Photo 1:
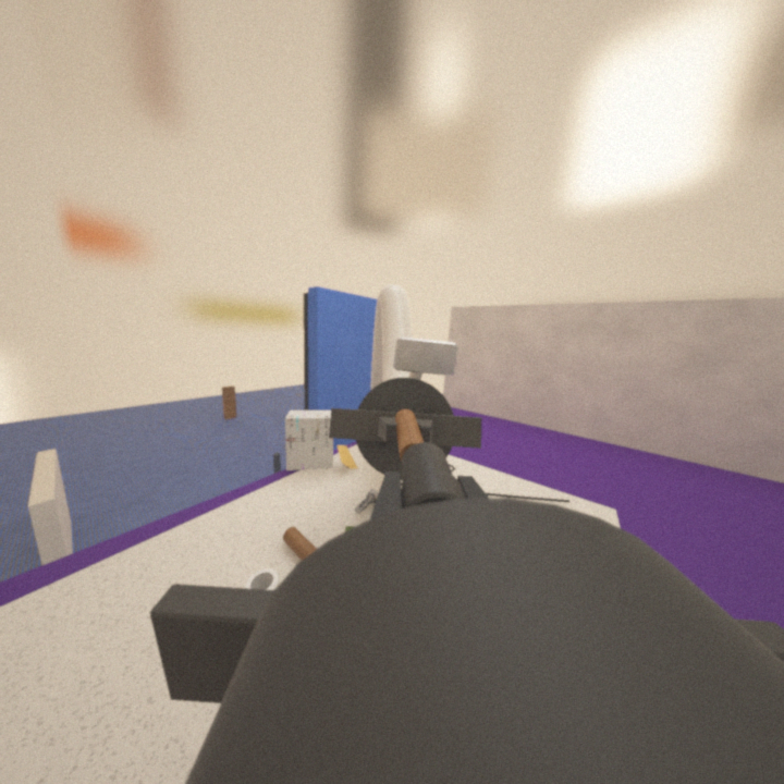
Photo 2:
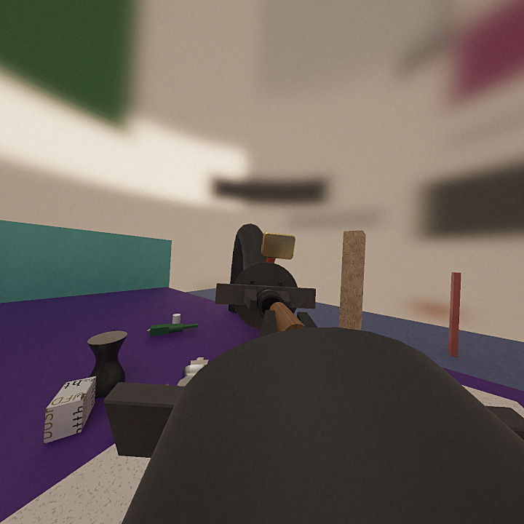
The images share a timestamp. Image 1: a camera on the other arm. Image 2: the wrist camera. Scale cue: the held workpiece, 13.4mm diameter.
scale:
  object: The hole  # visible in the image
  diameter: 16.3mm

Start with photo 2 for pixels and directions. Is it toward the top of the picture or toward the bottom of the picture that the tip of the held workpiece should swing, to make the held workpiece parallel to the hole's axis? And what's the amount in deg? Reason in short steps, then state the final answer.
Tip at (278, 311)
30 mm back along its center line: (287, 324)
If it were straight, that would be at (285, 323)
The difference has a component of 0.7 px toward the bottom of the picture
At about 1.78 px/mm, that's 0.7 / 1.78 = 0.4 mm
Its back end leans asin(0.4 / 30) = 1° that way, so its tip points toward the top of the picture
=> 1° down
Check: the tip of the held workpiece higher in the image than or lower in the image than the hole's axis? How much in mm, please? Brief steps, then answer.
Tip at (278, 311), hole at (271, 308)
Gap along the axis ≈ 6.7 mm
Pushed straight in, it lands at (277, 308)
Its miss has a component of 1.0 px toward the bottom of the picture
Scale that way ≈ 1.29 px/mm
Offset = 1.0 / 1.29 = 0.8 mm
=> 0.8 mm lower
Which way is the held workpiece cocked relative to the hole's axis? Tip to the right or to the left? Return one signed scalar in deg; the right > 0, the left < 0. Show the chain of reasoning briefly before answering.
Tip at (278, 311)
30 mm back along its center line: (287, 324)
If it were straight, that would be at (285, 323)
The difference has a component of 1.8 px to the right
At about 1.73 px/mm, that's 1.8 / 1.73 = 1.0 mm
Its back end leans asin(1.0 / 30) = 2° that way, so its tip points to the left
=> -2
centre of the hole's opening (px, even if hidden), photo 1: (424, 462)
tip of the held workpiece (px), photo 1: (413, 455)
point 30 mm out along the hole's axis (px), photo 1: (417, 434)
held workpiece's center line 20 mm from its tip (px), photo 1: (409, 437)
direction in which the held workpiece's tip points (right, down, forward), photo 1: [0.01, 0.24, -0.97]
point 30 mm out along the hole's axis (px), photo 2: (276, 319)
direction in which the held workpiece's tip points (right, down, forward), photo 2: [-0.06, 0.05, 1.00]
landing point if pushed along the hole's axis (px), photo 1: (414, 463)
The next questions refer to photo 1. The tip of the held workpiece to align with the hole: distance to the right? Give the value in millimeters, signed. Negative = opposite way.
+4.3
